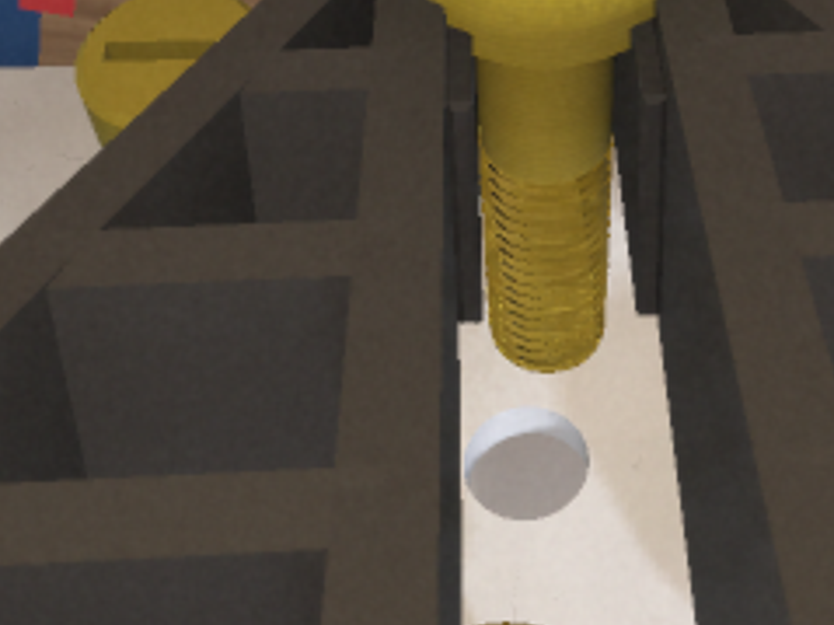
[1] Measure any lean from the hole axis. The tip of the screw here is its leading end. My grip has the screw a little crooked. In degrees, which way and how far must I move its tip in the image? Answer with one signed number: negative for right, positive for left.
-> -3°

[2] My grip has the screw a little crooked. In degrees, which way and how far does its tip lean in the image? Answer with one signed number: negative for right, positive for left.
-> 3°

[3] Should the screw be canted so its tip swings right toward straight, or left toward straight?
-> Right

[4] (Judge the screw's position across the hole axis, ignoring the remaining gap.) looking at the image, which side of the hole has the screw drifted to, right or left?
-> right

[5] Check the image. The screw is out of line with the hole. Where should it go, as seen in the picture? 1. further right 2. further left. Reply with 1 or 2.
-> 2

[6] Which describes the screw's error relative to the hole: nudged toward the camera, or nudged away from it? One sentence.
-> It's nudged toward the camera.
